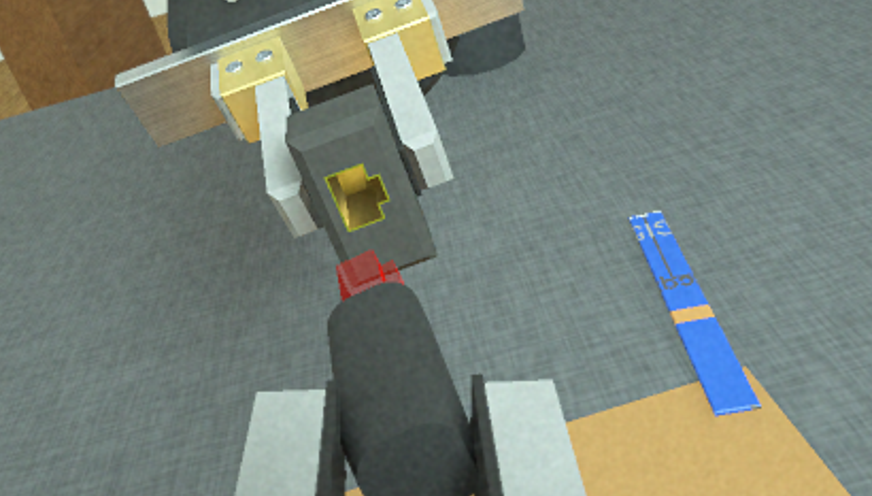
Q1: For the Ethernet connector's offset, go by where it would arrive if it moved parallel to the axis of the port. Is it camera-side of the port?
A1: No.
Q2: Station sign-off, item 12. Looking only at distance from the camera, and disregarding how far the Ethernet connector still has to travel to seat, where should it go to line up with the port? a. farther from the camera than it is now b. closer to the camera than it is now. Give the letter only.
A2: b
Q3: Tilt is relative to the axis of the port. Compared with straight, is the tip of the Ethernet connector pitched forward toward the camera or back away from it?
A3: The tip is pitched back away from the camera.
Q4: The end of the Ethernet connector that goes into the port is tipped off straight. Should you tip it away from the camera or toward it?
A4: toward
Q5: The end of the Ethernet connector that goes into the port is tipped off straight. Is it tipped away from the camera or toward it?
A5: away
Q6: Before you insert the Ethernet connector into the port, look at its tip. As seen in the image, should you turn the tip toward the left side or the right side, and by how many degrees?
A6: The right side, 3 degrees
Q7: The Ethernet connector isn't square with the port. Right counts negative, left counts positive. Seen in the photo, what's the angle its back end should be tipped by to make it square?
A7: 3°
